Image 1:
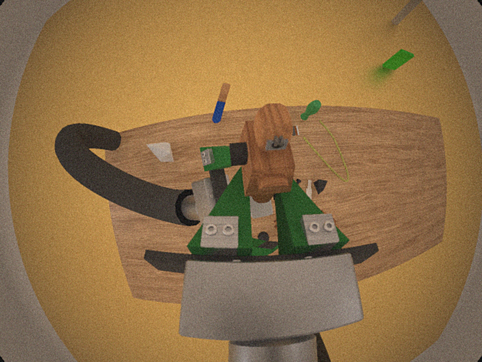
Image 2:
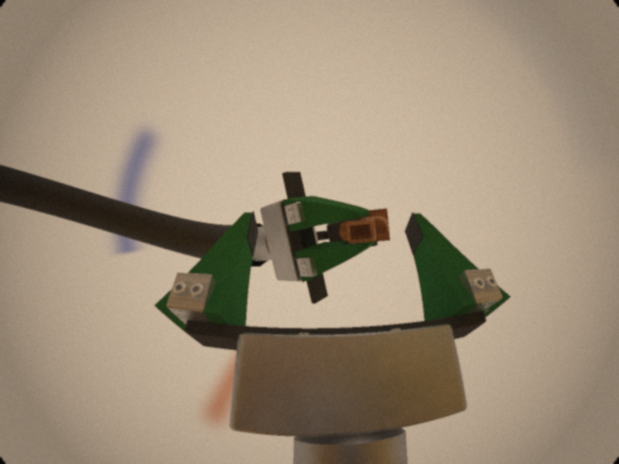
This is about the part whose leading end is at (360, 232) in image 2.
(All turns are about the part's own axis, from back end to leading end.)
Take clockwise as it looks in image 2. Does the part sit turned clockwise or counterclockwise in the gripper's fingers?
Clockwise
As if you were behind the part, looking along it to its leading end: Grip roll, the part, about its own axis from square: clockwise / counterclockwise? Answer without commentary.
Counterclockwise
